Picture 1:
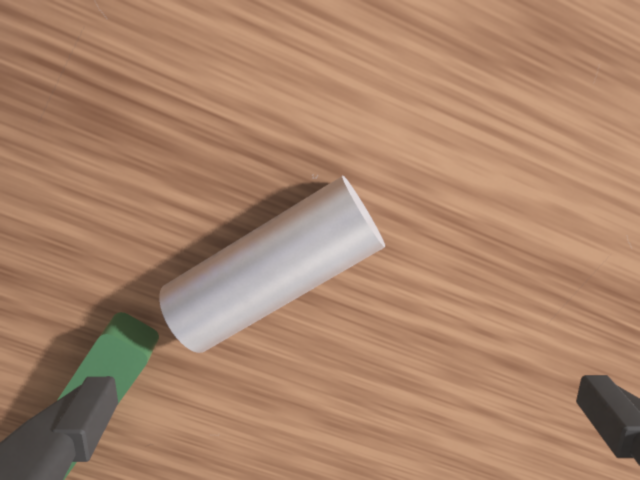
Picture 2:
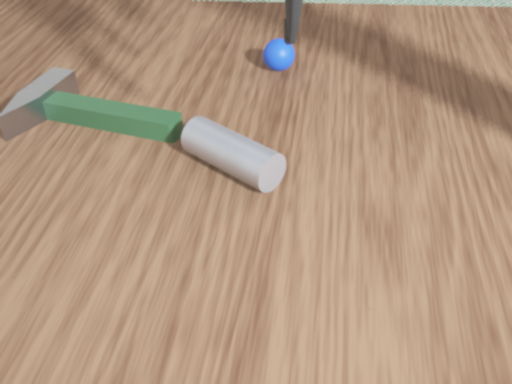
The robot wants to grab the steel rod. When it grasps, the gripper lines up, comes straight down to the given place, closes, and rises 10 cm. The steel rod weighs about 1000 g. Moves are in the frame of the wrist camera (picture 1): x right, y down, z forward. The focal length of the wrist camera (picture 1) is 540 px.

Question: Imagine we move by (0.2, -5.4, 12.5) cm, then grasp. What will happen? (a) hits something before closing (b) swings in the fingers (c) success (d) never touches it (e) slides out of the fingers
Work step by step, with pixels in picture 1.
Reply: Open fingertips: (225, 194) and (452, 196)
Their height above the table: 2.9 cm
Way in: clear.
The fingers overlap it by 0.8 cm from their tips.
They meet a corner or a slope.
That's too steep for friction to hold.
Answer: e
